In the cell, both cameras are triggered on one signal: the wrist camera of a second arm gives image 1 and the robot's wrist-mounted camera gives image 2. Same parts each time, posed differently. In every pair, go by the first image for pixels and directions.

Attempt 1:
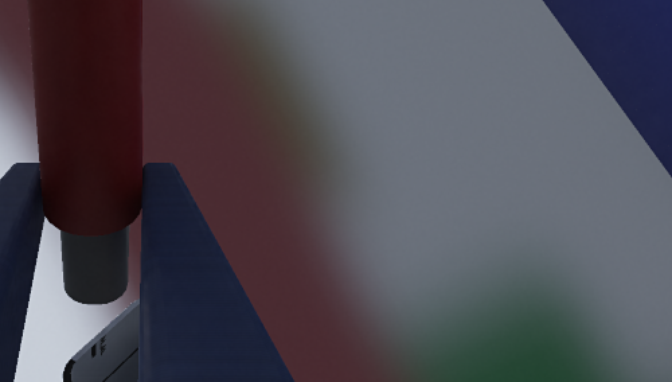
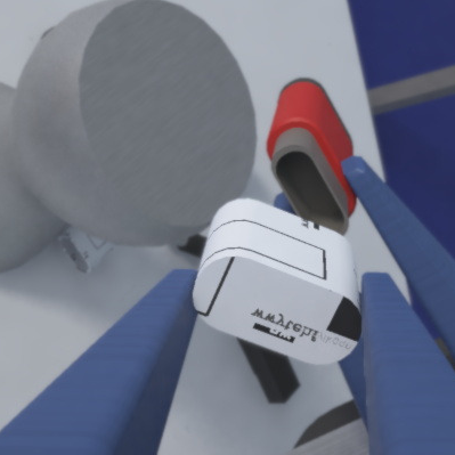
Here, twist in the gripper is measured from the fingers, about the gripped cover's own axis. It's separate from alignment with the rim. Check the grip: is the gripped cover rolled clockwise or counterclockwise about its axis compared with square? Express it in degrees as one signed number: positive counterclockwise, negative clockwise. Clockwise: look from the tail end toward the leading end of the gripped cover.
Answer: -23

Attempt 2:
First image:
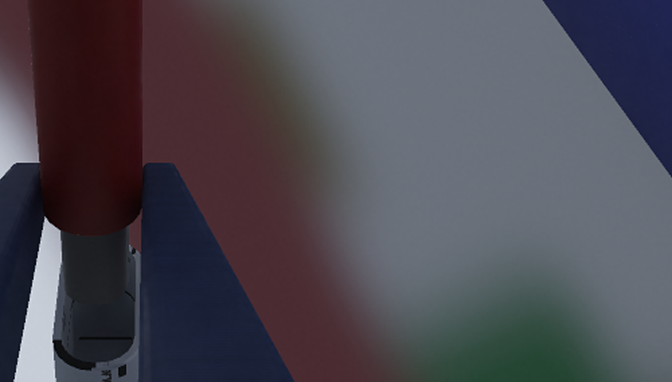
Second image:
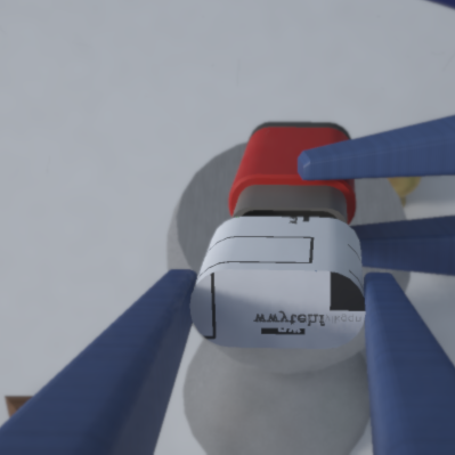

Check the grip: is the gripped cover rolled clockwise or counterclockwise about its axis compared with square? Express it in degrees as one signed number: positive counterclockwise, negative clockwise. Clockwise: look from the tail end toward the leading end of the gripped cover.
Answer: 0

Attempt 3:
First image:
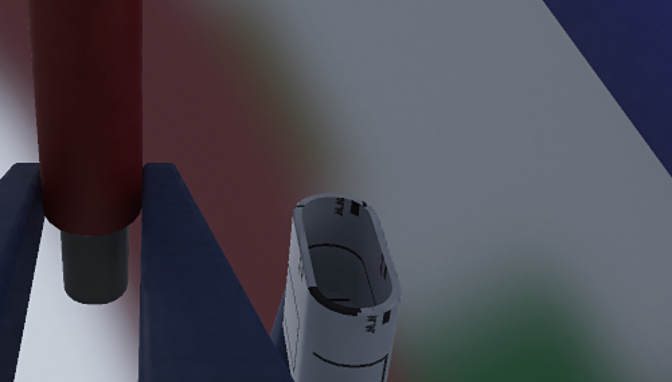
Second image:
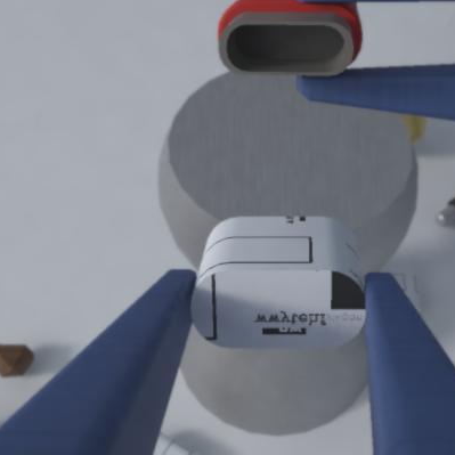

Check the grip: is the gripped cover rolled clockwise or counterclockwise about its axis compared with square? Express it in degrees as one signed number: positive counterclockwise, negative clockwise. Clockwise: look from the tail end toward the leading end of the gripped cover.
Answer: 0

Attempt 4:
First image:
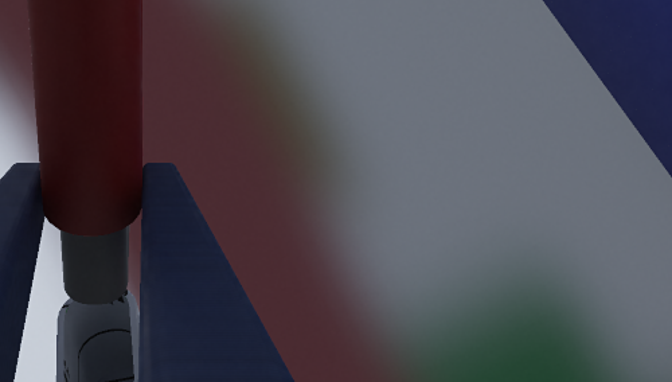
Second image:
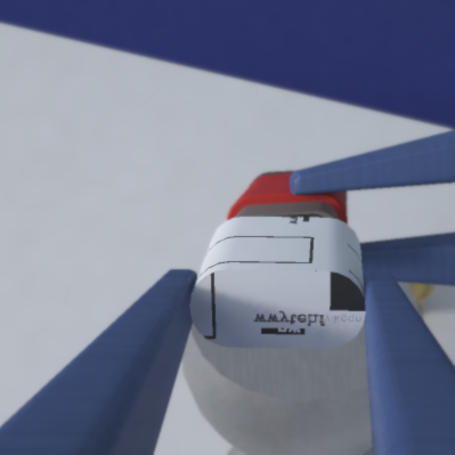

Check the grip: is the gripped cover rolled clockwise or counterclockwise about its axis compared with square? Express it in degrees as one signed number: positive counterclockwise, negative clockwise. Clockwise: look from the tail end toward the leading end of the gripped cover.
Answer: 0
